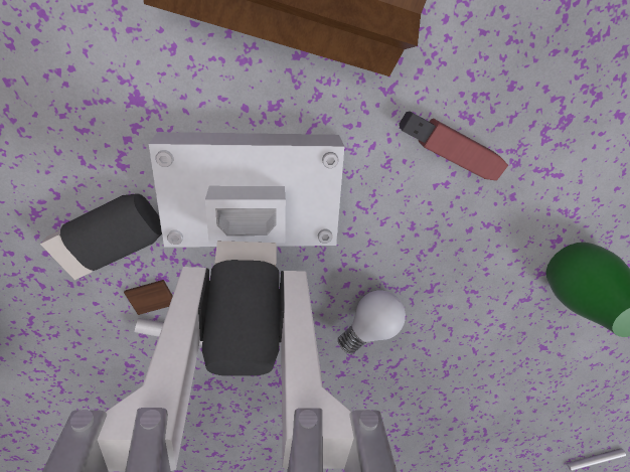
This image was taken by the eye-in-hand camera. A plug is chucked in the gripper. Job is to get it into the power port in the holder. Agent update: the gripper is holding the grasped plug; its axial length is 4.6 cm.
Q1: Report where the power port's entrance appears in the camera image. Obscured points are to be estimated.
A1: (246, 222)
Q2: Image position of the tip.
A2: (246, 249)
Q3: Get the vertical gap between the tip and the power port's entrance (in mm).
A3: 10.4 mm
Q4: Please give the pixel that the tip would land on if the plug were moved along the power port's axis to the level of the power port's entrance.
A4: (248, 235)
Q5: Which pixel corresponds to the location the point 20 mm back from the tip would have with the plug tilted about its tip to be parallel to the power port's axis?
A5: (244, 281)
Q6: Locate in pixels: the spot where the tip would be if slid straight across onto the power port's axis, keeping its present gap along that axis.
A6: (245, 235)
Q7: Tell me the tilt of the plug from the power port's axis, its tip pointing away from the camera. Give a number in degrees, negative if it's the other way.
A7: -22.0
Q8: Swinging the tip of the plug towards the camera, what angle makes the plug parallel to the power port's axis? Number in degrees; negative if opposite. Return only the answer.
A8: -22.0
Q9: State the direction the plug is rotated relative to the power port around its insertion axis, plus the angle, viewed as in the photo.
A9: clockwise, 3.2°
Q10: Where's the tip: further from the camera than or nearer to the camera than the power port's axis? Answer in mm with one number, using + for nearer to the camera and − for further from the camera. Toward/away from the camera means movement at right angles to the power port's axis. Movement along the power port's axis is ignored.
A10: -6.2
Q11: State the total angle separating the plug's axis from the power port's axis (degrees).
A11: 22.0 degrees
